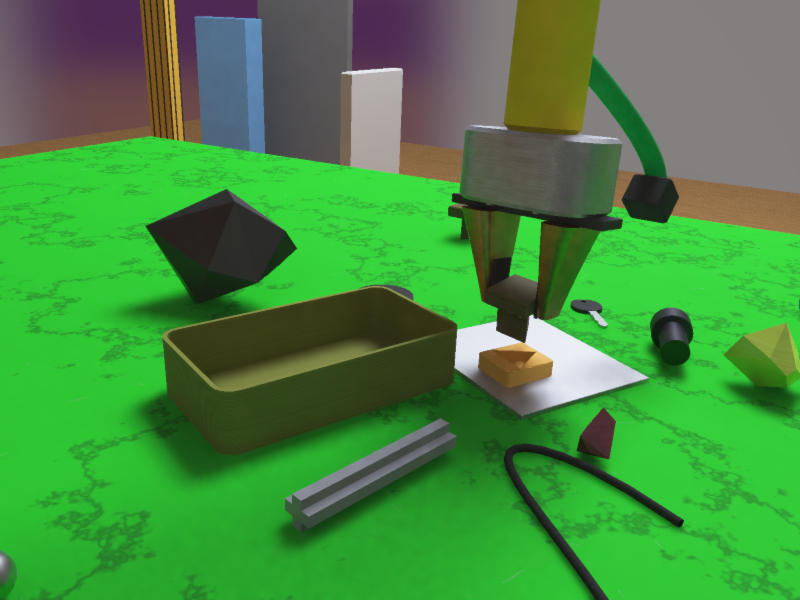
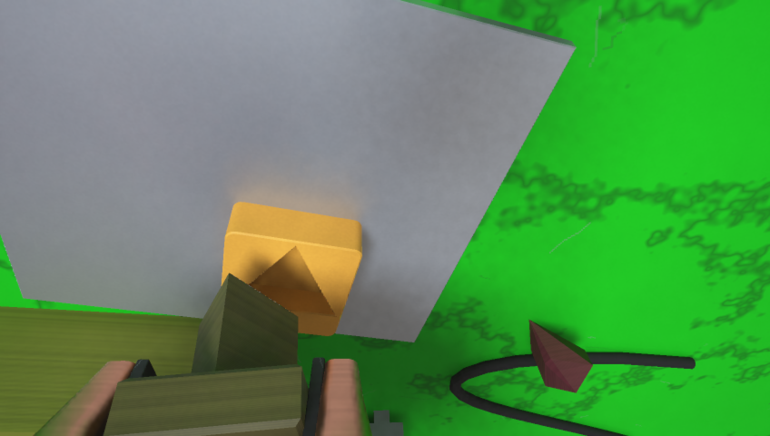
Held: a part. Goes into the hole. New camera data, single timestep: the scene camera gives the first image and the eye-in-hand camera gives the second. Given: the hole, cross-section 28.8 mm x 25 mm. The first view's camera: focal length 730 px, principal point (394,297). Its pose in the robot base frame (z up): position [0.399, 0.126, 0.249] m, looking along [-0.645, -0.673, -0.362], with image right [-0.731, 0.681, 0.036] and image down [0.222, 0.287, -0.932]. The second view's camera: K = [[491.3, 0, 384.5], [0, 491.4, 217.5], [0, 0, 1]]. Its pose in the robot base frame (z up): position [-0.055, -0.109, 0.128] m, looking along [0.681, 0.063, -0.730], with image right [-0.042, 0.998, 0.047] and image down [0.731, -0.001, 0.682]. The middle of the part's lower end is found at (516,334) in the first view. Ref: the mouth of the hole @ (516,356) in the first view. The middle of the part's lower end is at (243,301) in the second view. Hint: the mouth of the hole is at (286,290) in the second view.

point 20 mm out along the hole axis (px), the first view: (519,328)
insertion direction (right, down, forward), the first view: [-0.04, 0.93, 0.36]
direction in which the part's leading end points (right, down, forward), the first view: [0.01, 0.89, 0.46]
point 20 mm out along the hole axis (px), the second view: (277,359)
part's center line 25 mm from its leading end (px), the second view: (231,411)
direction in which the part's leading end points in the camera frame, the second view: [-0.09, -0.76, 0.65]
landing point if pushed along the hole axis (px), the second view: (250,268)
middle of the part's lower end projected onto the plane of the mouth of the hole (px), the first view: (515,348)

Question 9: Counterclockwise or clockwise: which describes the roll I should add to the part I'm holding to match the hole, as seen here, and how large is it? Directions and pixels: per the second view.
Clockwise, 15.6°.

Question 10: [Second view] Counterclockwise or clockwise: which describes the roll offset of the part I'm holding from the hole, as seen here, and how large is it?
Counterclockwise, 15.6°.

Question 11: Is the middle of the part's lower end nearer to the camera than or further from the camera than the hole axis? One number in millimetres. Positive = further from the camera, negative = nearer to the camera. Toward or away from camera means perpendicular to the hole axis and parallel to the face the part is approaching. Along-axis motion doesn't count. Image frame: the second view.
-7.0

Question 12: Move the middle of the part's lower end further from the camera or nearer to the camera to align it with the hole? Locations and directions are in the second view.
further

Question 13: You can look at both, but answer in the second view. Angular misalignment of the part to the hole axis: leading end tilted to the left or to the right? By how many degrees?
left, 4.1°

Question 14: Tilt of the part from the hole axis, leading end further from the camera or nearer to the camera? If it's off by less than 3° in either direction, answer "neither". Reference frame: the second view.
nearer

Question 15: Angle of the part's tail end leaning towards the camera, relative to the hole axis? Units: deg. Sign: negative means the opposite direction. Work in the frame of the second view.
-5.4

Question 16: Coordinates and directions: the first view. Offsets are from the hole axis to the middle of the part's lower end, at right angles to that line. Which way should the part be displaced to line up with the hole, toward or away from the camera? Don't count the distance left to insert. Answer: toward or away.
toward

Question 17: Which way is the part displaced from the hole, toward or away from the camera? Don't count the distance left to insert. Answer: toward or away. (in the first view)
away

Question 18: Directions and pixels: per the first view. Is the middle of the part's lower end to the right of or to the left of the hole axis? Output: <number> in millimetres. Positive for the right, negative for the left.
-1.2

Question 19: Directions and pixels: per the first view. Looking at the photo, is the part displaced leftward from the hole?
Yes

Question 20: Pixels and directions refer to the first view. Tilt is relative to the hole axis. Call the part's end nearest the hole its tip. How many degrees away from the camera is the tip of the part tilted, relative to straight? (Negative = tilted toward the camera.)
6.6°

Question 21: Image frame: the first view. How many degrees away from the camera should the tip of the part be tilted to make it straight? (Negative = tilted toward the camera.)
-6.6°

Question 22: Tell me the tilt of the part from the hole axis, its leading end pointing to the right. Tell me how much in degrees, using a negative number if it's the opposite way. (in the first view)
+1.3
